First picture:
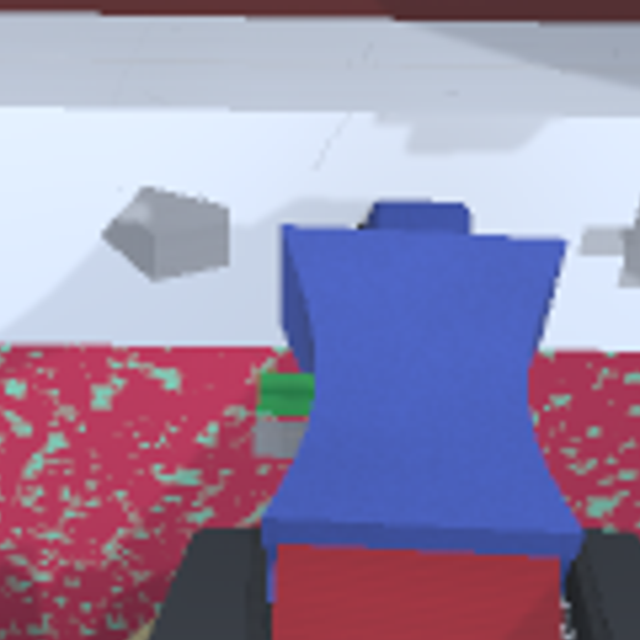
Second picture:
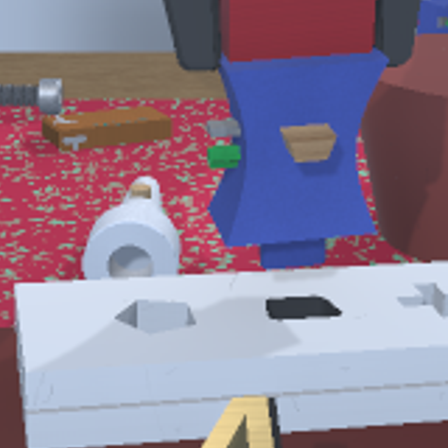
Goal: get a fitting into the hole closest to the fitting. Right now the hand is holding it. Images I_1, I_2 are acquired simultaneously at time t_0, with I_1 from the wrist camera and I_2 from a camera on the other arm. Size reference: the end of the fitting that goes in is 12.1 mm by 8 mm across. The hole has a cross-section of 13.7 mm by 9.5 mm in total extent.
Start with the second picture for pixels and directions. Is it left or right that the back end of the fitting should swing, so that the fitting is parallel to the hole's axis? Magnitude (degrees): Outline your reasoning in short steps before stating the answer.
Tip at [289, 257]
30 mm back along its center line: [294, 104]
If it were straight, that would be at [298, 99]
The difference has a component of 4.0 px left
At about 5.74 px/mm, that's 4.0 / 5.74 = 0.7 mm
Its back end leans asin(0.7 / 30) = 1° that way, so its tip points right
Answer: right, 1°
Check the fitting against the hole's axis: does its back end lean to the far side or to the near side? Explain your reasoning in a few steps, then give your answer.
If it were straight, the fitting would be seen about 68° from end-on
It's seen about 63° from end-on
Its back end leans 68 - 63 = 5° to the near side, so its tip points to the far side
Answer: near side
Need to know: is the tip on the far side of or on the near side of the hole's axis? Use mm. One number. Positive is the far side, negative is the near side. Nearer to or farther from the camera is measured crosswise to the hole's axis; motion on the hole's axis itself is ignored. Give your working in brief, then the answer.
The second picture: tip at [289, 257], hole at [300, 307]
The first picture: tip at [418, 225], hole at [411, 239]
Let g be the gap along the axis, d the offset away from the second picture's camera, and s the offset to the right in the second picture
s ≈ -2.6 mm
In the second picture it looks 9.0 mm out along the axis: 0.91 g + 0.41 d = 9.0
In the first picture it looks -1.3 mm out along the axis: 0.72 g - 0.64 d + 0.28 s = -1.3
Solving: g = 6.3 mm, d = 8.0 mm
Answer: 8.0
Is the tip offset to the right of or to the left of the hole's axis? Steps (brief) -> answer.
Tip at [289, 257], hole at [300, 307]
Gap along the axis ≈ 6.3 mm
Pushed straight in, it lands at [287, 289]
Its miss has a component of 14.3 px left
Scale that way ≈ 5.44 px/mm
Offset = 14.3 / 5.44 = 2.6 mm
Answer: left
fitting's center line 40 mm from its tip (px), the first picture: [414, 572]
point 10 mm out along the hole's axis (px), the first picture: [415, 307]
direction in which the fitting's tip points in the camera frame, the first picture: [0.04, -0.86, 0.50]
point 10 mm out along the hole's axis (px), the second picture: [303, 256]
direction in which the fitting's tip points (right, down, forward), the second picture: [0.01, 0.88, 0.47]
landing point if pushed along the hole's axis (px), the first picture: [415, 182]
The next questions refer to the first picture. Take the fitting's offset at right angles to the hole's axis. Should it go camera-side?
No.
